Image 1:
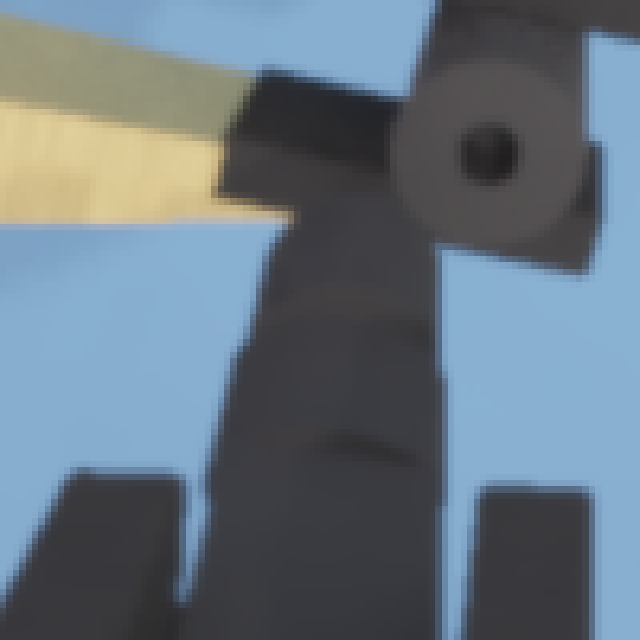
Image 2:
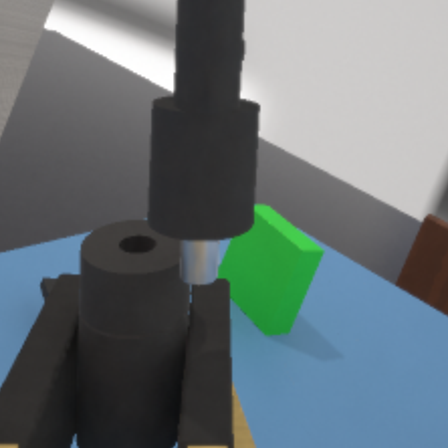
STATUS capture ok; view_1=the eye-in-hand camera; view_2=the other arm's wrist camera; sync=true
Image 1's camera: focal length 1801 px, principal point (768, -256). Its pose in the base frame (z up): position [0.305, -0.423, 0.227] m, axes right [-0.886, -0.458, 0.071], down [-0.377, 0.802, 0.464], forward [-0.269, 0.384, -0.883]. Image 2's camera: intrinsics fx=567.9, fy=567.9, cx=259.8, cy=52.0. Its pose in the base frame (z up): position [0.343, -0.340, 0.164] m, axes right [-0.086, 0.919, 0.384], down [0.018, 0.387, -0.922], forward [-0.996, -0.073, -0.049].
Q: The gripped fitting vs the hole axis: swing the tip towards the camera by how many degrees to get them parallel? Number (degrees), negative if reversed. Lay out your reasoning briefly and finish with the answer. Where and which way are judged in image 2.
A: If it were straight, the gripped fitting would be seen about 60° from end-on
It's seen about 64° from end-on
Its rear end leans 64 - 60 = 4° away from the camera, so its tip points towards the camera
Answer: -4

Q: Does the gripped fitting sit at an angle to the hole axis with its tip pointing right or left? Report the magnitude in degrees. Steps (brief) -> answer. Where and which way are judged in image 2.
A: Tip at (198, 276)
20 mm back along its center line: (207, 85)
If it were straight, that would be at (210, 88)
The difference has a component of 1.8 px left
At about 10.03 px/mm, that's 1.8 / 10.03 = 0.2 mm
Its rear end leans asin(0.2 / 20) = 1° that way, so its tip points right
Answer: 1° right

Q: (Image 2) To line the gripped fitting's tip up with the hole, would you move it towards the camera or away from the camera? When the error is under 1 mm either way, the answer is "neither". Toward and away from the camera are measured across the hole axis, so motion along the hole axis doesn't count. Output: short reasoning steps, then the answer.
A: Image 2: tip at (198, 276), hole at (137, 244)
Image 1: tip at (358, 237), hole at (489, 154)
Let g be the gap along the axis, d the offset away from image 2's camera, and s the offset to the right in image 2
s ≈ 6.7 mm
In image 2 it looks -3.3 mm out along the axis: 0.89 g + 0.46 d - 0.03 s = -3.3
In image 1 it looks -7.5 mm across the axis (right is positive): 1.0 d - 0.02 s = -7.5
Solving: g = 0.3 mm, d = -7.4 mm
Answer: Away

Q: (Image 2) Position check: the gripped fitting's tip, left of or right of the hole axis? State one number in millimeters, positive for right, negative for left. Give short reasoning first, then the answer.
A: Tip at (198, 276), hole at (137, 244)
Gap along the axis ≈ 0.3 mm
Pushed straight in, it lands at (198, 278)
Its miss has a component of 62.2 px right
Scale that way ≈ 9.24 px/mm
Offset = 62.2 / 9.24 = 6.7 mm
Answer: 6.7
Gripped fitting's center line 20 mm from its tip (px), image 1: (338, 392)
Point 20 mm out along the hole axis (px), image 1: (467, 292)
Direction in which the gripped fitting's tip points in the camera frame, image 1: [-0.17, -0.15, 0.97]
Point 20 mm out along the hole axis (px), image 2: (145, 73)
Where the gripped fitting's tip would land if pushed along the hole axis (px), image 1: (358, 235)

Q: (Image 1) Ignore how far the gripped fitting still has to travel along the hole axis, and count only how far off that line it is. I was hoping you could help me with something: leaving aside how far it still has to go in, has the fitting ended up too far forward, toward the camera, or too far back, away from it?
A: back
